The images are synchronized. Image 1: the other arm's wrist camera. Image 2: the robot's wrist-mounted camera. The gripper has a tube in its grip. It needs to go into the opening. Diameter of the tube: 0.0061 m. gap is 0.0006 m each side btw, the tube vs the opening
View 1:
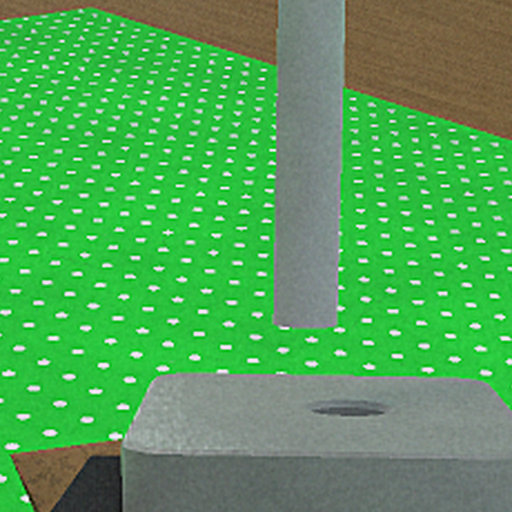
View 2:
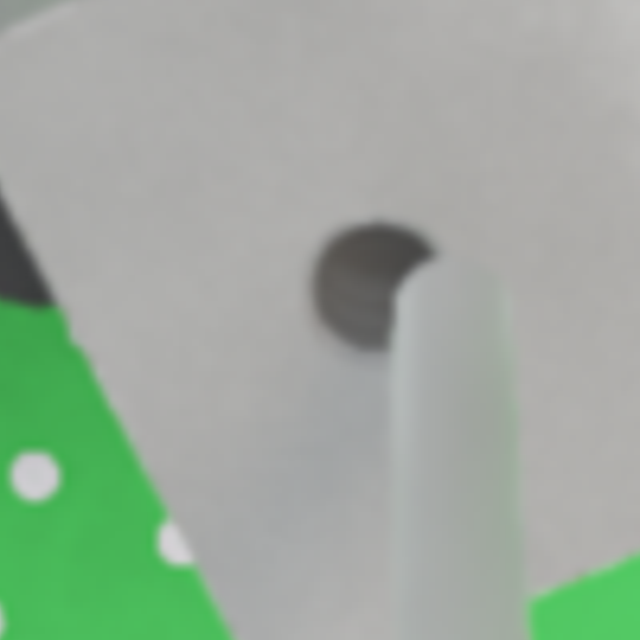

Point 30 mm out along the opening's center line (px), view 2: [375, 513]
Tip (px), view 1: [305, 324]
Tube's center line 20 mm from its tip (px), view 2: [457, 461]

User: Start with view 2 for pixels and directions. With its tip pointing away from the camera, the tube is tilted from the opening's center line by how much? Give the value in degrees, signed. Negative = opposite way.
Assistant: 0
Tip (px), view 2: [453, 313]
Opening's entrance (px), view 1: [348, 407]
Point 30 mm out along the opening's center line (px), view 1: [357, 83]
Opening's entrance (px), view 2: [378, 292]

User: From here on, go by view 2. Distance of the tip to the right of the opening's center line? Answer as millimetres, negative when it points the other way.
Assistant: 4
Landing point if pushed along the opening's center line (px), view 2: [452, 260]

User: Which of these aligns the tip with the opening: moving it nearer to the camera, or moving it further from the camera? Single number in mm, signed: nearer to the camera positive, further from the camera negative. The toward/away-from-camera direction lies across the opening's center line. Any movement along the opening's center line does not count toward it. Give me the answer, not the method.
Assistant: -2

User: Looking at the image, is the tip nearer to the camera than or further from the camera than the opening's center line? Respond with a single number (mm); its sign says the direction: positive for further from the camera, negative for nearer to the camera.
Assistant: -2
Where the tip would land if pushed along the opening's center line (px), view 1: [303, 407]
